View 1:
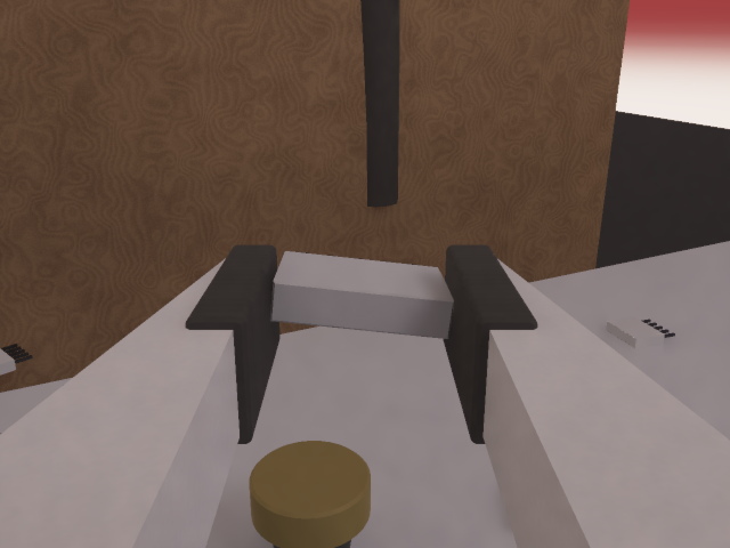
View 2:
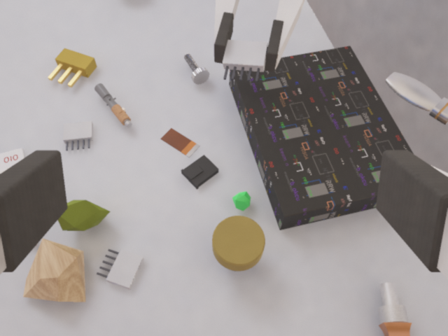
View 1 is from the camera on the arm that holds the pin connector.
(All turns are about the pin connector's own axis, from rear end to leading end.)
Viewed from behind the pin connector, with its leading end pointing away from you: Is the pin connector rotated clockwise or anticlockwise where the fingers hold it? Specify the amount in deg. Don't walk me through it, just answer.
Clockwise, 7°

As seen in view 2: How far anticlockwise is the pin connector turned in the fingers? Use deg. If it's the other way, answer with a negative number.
7

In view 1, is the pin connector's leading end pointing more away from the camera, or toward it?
Away

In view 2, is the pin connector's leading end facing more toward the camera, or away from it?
Toward

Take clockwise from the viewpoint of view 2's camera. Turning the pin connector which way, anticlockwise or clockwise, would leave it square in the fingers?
Clockwise
